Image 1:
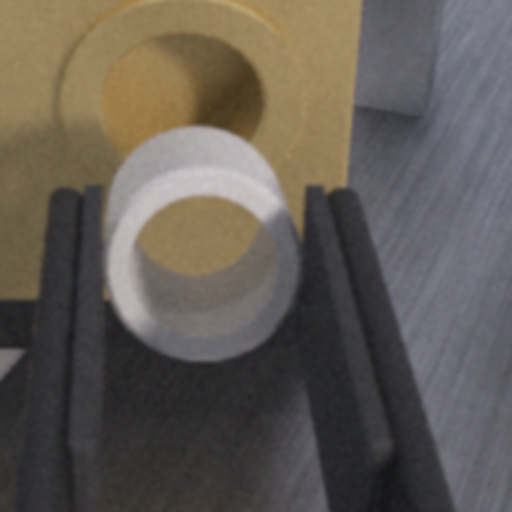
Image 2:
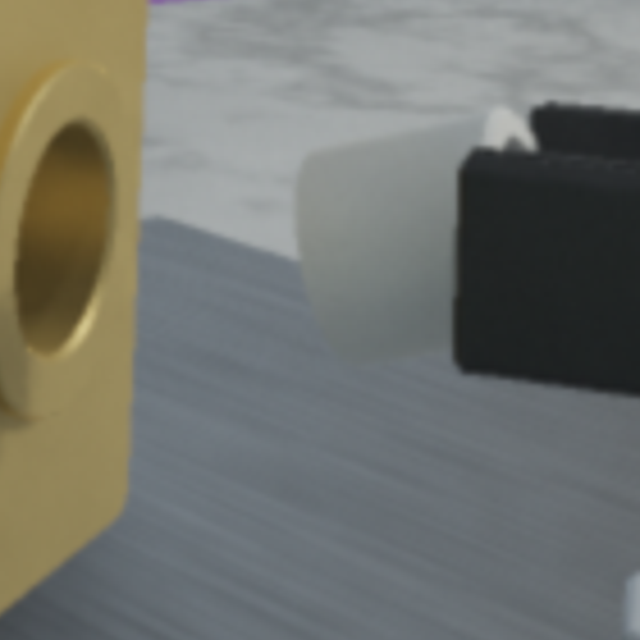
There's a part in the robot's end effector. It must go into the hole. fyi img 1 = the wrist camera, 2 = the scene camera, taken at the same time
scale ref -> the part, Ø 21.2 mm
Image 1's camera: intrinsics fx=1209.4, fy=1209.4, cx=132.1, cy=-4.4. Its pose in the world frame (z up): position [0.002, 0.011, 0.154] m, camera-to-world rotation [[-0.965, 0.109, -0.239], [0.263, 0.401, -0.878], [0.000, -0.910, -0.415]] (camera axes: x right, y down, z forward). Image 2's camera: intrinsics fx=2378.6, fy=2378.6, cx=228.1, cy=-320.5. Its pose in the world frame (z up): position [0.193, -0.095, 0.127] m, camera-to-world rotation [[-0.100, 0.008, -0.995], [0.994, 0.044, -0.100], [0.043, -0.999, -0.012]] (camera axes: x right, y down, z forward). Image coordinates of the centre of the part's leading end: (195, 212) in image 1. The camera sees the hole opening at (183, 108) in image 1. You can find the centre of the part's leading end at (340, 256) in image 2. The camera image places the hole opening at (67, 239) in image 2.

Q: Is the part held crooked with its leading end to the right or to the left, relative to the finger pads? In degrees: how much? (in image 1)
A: 0°
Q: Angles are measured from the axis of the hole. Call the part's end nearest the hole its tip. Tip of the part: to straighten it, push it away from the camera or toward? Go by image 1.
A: Toward
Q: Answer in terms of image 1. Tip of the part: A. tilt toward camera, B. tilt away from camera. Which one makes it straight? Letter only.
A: A
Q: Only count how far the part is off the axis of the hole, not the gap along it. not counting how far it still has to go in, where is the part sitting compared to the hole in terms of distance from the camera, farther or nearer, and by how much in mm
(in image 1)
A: nearer, 1.9 mm
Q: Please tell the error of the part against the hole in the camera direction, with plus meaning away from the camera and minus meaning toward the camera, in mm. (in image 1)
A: -1.9 mm
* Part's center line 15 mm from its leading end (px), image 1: (201, 252)
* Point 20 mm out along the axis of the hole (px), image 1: (188, 185)
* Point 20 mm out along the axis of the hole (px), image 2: (252, 265)
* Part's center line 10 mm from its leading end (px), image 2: (435, 237)
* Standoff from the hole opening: 28.8 mm
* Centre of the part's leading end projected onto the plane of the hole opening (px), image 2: (70, 218)
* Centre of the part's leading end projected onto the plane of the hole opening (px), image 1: (185, 96)
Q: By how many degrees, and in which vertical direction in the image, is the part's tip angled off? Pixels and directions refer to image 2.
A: 17° down
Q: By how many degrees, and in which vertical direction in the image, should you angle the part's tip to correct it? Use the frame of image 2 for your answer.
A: 17° up
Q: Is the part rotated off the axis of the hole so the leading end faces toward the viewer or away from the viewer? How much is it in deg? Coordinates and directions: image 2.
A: Away, 5°
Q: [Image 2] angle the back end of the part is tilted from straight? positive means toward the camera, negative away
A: +5°
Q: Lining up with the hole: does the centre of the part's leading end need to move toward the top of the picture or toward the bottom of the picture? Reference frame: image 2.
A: Down
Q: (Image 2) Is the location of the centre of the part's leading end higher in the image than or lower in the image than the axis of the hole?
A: Higher
